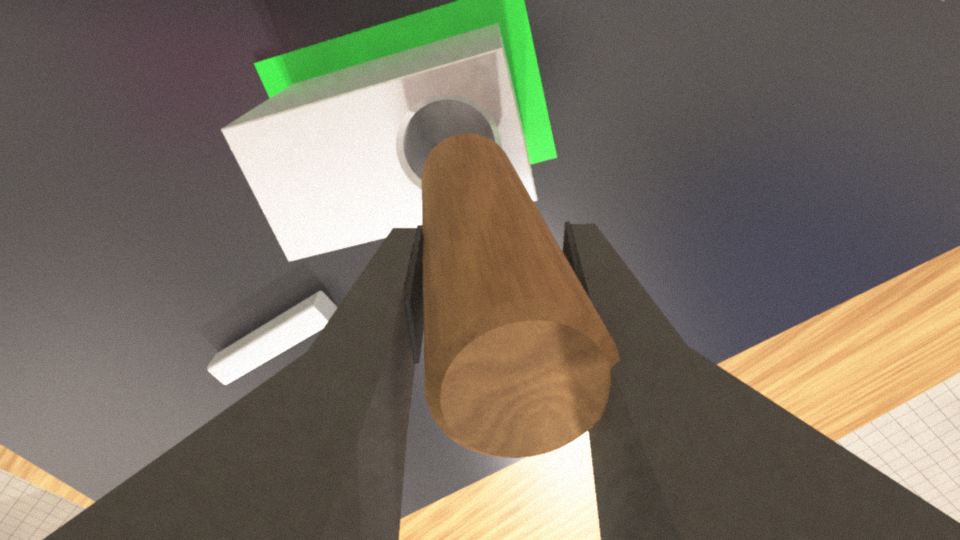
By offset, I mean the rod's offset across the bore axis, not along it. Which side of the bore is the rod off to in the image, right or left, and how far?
Right, 6.8 mm

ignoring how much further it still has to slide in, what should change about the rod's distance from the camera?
make it closer

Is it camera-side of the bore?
No.

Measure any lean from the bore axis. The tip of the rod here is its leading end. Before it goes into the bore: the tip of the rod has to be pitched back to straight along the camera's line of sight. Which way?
Toward the lens

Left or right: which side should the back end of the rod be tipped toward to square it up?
Left

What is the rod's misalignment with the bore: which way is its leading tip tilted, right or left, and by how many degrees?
Left, 6 degrees

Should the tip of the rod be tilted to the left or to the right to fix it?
The tip should be tilted to the right.
